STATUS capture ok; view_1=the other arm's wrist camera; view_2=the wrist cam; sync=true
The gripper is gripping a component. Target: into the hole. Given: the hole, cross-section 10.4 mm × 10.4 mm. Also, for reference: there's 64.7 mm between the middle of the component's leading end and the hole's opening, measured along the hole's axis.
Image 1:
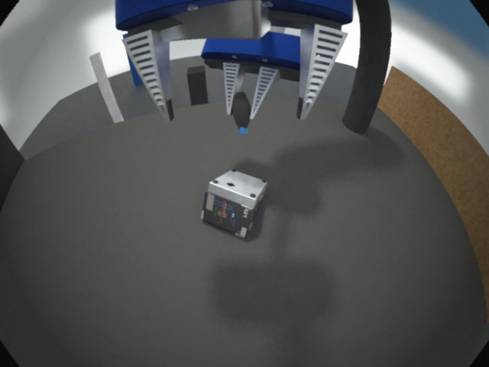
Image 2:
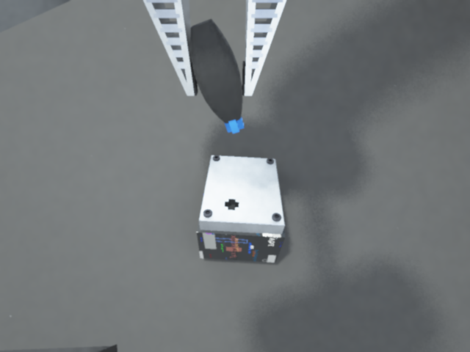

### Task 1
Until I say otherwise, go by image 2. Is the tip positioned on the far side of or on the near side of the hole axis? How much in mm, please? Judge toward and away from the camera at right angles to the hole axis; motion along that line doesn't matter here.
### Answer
near side, 0.4 mm
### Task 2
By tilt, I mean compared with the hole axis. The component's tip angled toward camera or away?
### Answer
toward
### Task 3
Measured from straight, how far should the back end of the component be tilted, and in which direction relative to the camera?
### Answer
2°, toward the camera
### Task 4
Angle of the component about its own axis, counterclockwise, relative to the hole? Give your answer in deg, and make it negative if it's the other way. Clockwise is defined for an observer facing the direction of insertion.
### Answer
3
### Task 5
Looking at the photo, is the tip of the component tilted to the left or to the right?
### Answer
To the right.
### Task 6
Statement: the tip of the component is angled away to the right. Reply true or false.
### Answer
true
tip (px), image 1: (243, 133)
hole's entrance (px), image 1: (230, 184)
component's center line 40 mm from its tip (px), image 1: (241, 100)
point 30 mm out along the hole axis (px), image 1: (236, 162)
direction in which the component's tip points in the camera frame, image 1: [0.06, 0.97, 0.23]
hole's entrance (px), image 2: (231, 204)
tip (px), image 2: (236, 128)
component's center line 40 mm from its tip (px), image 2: (209, 48)
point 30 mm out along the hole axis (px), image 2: (233, 175)
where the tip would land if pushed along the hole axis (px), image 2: (232, 204)
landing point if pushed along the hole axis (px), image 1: (230, 184)
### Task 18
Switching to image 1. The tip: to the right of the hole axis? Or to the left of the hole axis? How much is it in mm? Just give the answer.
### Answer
right, 0.2 mm
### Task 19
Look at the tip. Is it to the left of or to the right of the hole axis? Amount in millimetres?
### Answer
right, 0.2 mm
